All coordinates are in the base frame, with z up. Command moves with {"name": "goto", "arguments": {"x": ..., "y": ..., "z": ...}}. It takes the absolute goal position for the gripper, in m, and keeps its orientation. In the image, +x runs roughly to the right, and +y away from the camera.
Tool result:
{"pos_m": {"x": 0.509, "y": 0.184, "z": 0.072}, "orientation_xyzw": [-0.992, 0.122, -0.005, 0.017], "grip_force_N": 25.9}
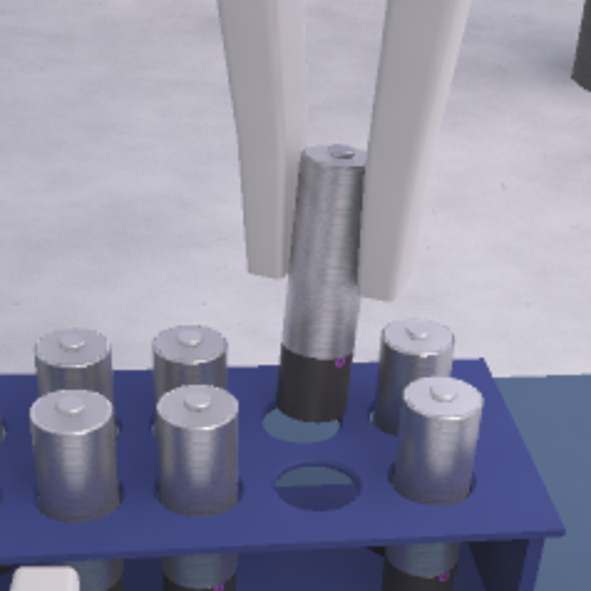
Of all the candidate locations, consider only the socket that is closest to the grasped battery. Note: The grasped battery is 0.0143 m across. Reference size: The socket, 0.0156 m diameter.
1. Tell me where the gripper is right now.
{"x": 0.509, "y": 0.184, "z": 0.072}
